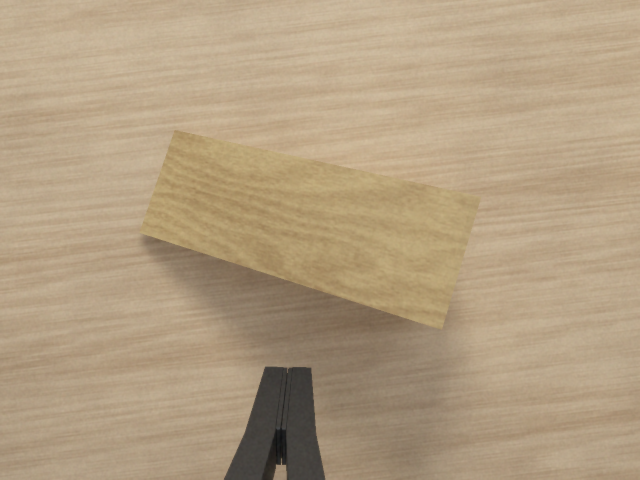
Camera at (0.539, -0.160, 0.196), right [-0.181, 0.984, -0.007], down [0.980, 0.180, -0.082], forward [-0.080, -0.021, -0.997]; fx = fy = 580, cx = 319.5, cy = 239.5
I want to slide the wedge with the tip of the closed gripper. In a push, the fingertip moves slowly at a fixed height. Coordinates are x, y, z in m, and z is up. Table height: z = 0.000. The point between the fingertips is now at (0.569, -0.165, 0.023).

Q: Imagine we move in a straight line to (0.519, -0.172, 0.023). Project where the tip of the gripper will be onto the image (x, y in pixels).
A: (296, 215)

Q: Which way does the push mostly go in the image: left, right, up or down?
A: up

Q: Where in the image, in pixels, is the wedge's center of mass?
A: (335, 233)

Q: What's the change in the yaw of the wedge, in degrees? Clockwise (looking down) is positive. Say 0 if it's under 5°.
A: 26

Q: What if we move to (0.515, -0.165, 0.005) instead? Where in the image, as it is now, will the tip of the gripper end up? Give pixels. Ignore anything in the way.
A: (321, 213)

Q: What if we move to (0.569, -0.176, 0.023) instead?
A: (249, 376)

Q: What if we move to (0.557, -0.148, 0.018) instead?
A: (351, 351)

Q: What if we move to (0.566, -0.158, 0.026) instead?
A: (311, 382)

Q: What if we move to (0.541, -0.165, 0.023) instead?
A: (305, 291)

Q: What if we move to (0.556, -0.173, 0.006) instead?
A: (272, 331)
